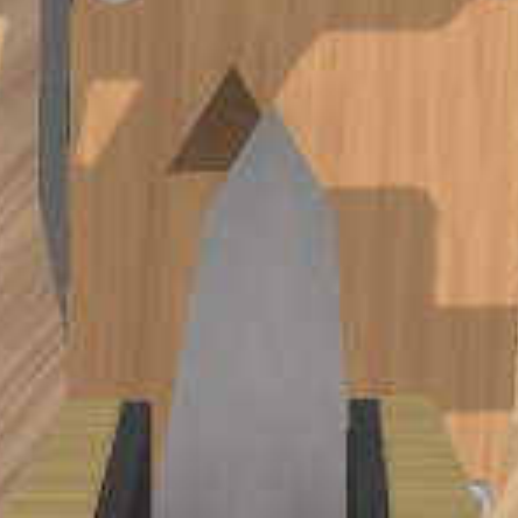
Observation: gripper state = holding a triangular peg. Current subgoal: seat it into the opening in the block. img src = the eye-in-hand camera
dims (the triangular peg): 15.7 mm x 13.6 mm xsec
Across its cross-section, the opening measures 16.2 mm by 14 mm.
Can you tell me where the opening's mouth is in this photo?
(230, 135)
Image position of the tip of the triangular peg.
(270, 173)
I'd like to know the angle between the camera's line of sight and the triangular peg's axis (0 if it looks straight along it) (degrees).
20
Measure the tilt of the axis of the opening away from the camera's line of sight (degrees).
27
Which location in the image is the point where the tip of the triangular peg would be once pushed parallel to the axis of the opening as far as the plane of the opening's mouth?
(268, 162)
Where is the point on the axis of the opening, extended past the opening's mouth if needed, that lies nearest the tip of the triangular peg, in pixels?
(232, 146)
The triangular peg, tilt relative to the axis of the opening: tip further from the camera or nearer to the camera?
further
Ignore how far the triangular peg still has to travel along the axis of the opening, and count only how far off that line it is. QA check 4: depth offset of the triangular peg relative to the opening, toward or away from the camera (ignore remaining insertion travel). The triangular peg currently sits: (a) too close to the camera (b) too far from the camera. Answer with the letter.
b
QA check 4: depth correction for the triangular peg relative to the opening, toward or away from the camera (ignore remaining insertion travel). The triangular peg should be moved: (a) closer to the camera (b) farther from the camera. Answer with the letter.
a
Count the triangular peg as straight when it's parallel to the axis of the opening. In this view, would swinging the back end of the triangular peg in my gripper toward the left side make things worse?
Yes
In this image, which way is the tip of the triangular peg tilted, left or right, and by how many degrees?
Right, 5 degrees
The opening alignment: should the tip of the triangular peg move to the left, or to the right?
left
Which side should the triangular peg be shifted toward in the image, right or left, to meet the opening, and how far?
Left, 4.1 mm
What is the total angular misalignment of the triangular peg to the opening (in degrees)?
11
